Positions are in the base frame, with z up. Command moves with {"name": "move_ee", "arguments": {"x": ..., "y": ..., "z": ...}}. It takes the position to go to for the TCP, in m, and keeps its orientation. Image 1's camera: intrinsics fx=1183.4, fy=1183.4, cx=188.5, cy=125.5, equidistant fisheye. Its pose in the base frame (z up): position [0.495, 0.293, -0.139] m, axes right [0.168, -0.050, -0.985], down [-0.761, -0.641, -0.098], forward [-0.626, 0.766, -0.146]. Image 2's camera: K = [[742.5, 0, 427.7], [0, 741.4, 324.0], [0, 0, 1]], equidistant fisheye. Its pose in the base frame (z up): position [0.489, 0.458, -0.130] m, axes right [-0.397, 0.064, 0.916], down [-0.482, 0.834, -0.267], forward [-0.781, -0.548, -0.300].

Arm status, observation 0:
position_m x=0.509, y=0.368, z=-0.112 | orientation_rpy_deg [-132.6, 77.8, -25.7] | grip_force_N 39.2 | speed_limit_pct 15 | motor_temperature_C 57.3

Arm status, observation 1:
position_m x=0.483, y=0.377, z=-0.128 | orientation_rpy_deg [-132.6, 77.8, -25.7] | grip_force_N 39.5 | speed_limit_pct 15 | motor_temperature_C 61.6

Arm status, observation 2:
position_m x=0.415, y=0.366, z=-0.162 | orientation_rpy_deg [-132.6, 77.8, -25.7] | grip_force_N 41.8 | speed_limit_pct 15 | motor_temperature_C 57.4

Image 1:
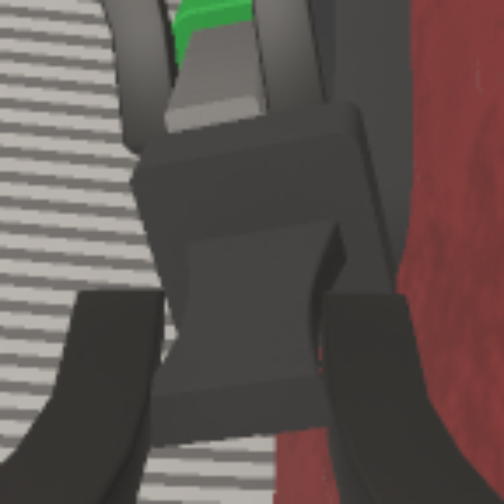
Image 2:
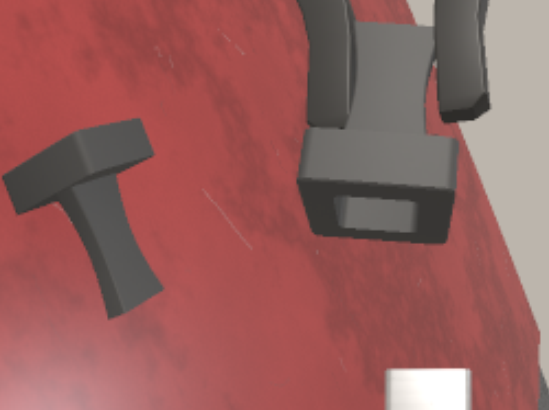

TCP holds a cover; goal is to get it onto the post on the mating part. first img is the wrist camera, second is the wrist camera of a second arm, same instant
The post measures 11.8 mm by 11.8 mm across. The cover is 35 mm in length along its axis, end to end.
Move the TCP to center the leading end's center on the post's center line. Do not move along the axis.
{"name": "move_ee", "arguments": {"x": 0.411, "y": 0.366, "z": -0.155}}

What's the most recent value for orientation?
[-132.6, 77.8, -25.7]

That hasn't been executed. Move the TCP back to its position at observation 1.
{"name": "move_ee", "arguments": {"x": 0.483, "y": 0.377, "z": -0.128}}
